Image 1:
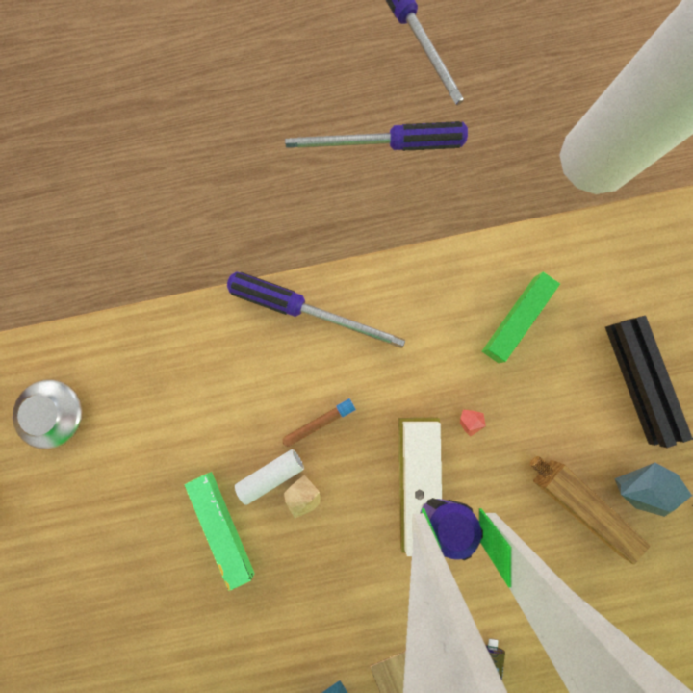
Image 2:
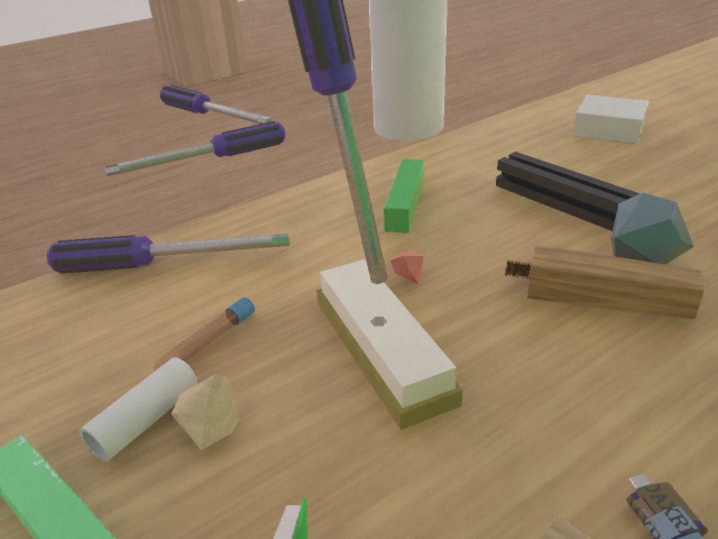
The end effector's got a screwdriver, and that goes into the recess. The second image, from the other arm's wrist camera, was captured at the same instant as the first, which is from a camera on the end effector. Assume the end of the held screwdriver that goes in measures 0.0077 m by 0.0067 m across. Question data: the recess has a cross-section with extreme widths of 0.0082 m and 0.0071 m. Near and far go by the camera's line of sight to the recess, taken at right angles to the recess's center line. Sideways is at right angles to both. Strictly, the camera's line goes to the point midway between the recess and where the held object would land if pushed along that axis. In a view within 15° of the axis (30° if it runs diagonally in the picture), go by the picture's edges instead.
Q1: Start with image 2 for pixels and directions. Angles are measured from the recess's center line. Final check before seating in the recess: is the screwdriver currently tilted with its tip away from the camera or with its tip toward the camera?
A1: It is tilted with its tip 10° toward the camera.
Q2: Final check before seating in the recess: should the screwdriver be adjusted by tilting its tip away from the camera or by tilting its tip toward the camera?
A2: It should be adjusted by tilting its tip 10° away from the camera.
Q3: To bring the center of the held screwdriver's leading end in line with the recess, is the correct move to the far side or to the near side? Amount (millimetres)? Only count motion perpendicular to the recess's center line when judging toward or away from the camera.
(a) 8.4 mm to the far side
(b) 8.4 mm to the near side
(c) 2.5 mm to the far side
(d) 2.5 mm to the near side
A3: c
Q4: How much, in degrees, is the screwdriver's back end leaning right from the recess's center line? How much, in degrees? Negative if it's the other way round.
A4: -10
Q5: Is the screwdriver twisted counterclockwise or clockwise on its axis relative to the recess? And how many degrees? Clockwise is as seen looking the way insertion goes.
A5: Counterclockwise, 17°
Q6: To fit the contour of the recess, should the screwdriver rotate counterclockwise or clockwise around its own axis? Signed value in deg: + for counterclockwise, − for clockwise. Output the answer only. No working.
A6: -17
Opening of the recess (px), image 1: (419, 494)
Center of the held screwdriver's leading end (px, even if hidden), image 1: (425, 508)
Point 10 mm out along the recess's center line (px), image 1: (421, 498)
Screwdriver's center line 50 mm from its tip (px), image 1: (431, 513)
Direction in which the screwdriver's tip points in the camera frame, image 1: [0.10, 0.29, 0.95]
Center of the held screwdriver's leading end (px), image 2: (379, 281)
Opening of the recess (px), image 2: (378, 321)
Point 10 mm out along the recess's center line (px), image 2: (378, 304)
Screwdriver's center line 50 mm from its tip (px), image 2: (355, 174)
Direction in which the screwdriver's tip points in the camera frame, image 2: [0.21, 0.89, 0.41]
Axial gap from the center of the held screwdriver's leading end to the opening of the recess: 25.0 mm
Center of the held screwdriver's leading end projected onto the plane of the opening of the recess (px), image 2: (381, 324)
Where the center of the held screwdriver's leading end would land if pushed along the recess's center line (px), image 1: (419, 498)
